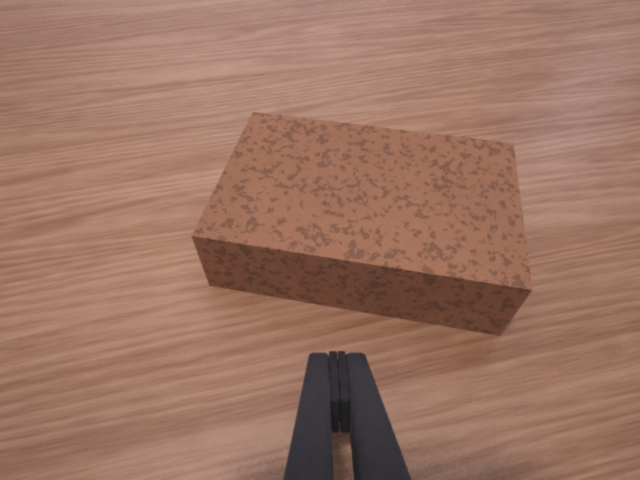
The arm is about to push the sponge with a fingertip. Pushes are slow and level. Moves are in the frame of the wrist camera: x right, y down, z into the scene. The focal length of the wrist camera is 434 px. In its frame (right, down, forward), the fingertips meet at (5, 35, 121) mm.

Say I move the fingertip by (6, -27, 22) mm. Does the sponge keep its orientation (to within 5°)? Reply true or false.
true

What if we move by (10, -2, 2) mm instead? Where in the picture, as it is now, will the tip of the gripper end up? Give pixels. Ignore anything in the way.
(371, 354)
